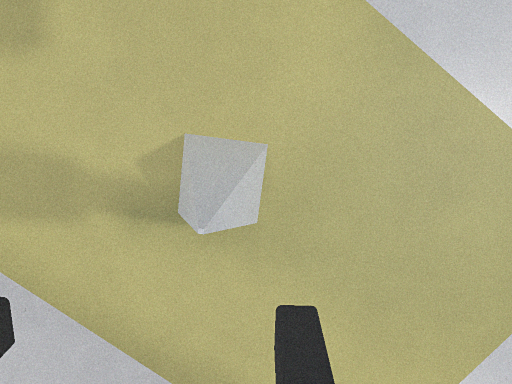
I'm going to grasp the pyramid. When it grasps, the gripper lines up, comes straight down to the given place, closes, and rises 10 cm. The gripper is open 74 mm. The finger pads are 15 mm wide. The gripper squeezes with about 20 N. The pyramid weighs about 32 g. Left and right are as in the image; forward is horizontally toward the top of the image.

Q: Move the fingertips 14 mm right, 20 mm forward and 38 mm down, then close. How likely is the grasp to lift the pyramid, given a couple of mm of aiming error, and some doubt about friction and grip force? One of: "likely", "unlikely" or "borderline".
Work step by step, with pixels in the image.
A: Open fingertips: (106, 212) and (312, 218)
Their height above the table: 48 mm
Way in: clear.
The fingers overlap it by 22 mm from their tips.
Width at the pads: 13 mm
Once gripped, the pads press on it about 15° from head-on.
Weight: about 32 g
Center of mass: (217, 189), 1 mm horizontally from the middle of where it's gripped
The pads can hold that.
Answer: likely

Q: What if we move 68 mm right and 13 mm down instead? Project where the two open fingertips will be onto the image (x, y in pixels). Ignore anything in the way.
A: (254, 298) and (492, 305)
